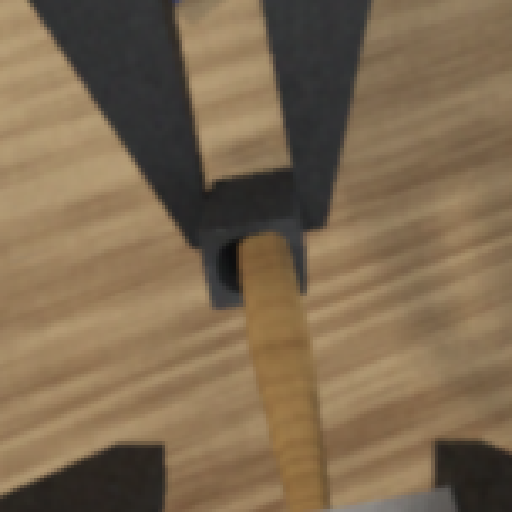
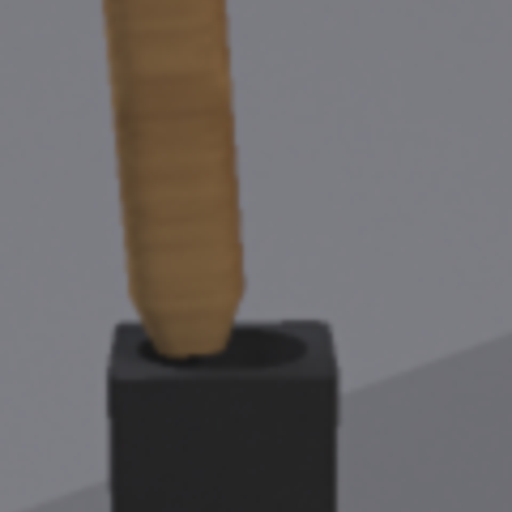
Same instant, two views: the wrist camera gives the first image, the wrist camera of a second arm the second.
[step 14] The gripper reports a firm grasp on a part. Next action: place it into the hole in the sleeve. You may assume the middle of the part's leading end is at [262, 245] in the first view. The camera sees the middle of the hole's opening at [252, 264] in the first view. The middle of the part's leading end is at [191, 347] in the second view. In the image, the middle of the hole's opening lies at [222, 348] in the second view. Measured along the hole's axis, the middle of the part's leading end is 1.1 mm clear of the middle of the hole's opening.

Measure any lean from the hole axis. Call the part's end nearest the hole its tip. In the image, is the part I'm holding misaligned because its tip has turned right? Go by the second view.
Yes

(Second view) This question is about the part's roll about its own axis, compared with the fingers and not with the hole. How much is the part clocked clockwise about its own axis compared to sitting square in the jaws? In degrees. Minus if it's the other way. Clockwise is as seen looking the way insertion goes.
-9.8

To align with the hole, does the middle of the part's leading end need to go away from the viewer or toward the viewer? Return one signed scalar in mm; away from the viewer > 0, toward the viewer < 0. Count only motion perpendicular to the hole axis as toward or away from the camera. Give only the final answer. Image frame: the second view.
3.1

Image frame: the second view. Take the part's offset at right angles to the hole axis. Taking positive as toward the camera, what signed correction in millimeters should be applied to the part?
-3.1 mm
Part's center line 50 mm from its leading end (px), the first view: [278, 331]
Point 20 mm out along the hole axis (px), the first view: [249, 299]
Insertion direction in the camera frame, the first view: [0.03, -0.29, 0.96]
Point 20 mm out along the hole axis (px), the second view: [221, 66]
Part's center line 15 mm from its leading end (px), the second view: [174, 135]
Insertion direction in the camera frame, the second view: [0.01, 0.93, 0.38]
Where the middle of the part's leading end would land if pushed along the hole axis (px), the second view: [191, 362]
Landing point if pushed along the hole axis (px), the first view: [262, 244]

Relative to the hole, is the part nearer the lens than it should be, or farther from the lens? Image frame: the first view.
Nearer
